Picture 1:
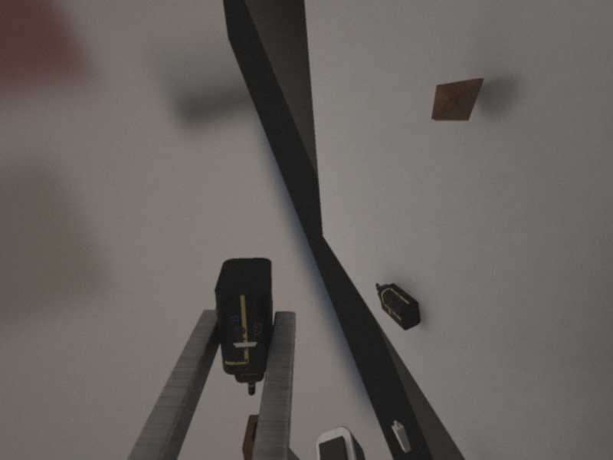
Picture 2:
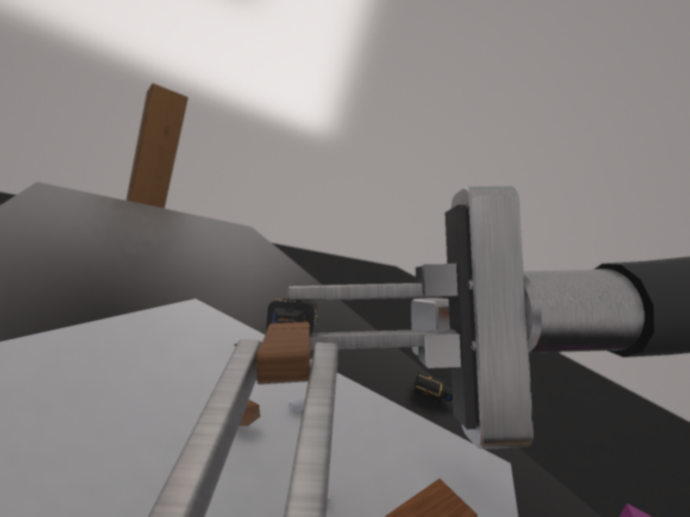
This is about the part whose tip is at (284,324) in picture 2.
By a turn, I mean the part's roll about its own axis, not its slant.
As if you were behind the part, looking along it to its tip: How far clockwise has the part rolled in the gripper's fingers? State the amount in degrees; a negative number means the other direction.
-6

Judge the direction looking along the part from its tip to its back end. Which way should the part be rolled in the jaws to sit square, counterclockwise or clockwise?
counterclockwise
